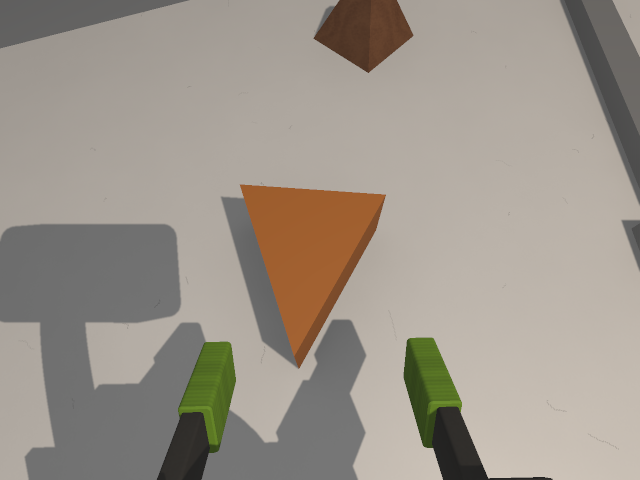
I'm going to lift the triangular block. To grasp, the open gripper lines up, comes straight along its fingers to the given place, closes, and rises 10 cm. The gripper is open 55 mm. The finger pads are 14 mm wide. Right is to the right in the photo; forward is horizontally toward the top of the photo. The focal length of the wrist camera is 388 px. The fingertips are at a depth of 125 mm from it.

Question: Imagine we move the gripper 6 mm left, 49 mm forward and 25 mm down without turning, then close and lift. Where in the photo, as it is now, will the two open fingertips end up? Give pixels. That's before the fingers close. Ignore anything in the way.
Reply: (241, 253) and (367, 251)

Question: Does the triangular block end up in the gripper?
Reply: Yes.

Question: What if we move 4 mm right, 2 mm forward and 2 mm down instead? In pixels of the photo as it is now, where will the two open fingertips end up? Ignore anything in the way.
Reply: (248, 356) and (415, 353)

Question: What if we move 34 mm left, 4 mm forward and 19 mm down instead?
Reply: (153, 358) and (301, 355)
